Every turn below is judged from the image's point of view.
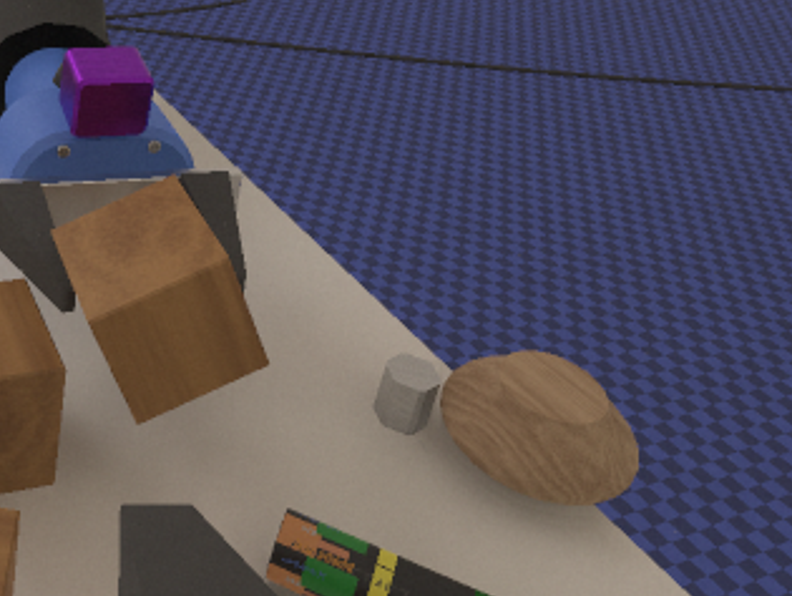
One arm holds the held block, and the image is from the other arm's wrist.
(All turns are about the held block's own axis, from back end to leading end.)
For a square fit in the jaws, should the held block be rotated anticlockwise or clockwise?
Clockwise
